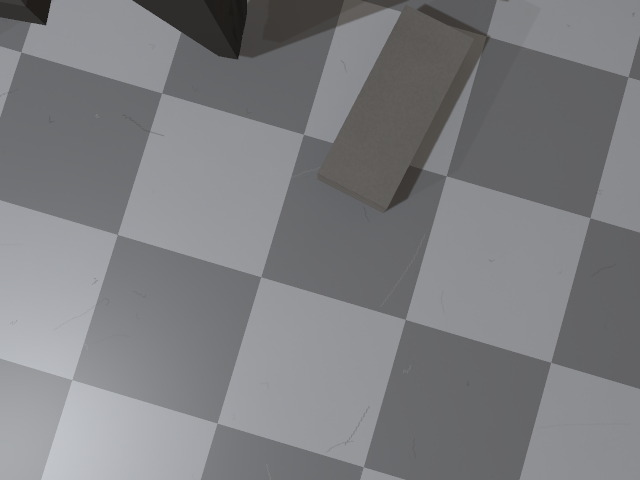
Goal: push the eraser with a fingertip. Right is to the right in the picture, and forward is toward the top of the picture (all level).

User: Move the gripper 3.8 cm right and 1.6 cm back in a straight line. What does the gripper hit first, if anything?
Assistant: The eraser
